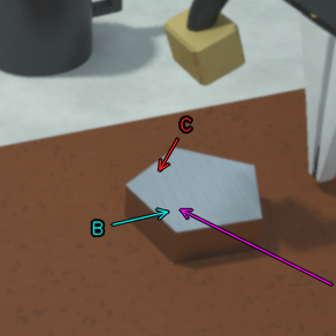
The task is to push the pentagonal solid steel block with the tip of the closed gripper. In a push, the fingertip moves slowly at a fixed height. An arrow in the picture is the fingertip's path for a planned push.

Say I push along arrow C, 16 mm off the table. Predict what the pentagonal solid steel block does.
It slides, and turns counterclockwise by about 15° (seen from above).
